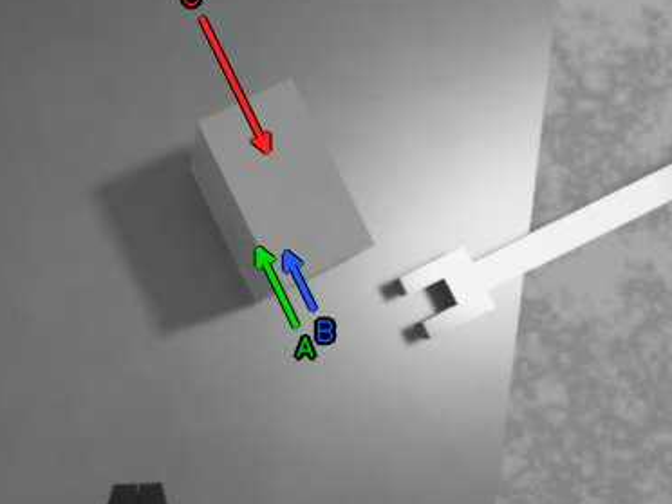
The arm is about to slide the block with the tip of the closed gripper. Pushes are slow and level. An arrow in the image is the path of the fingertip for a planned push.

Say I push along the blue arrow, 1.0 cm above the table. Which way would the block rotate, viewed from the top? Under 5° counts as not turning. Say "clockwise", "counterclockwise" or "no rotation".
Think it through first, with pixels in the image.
The push goes from (313, 308) to (286, 254).
In the image, it goes mostly up.
The center of mass is at (272, 202). Projected to the push's height, it's at (265, 212).
The push's line passes through the center of mass.
Pushing up, through the center of mass, slides it with almost no turn.
Answer: no rotation
